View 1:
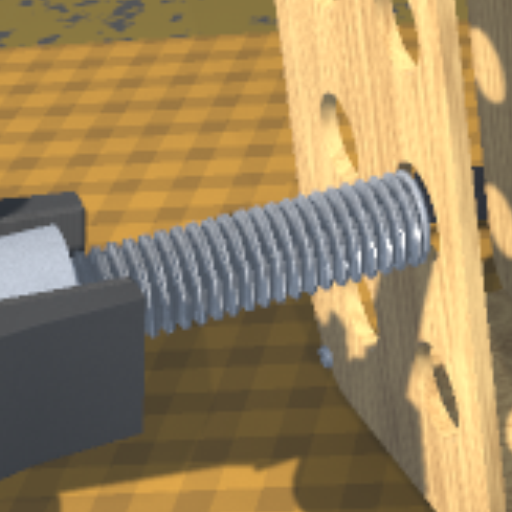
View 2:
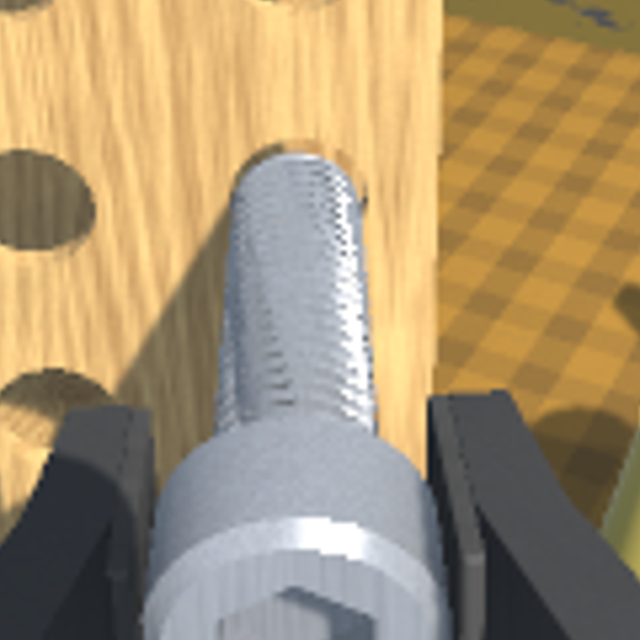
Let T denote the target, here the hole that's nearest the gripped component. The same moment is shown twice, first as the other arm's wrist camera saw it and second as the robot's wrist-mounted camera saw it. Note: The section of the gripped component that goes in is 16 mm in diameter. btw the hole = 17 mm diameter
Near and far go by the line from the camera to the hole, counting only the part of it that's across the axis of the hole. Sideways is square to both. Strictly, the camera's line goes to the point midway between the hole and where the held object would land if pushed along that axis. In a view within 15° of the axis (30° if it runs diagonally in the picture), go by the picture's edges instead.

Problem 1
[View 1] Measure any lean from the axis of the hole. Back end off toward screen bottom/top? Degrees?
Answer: Toward screen top, 4°
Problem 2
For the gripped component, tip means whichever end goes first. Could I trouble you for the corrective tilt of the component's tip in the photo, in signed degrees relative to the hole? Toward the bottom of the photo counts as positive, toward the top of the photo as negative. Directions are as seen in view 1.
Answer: -4°
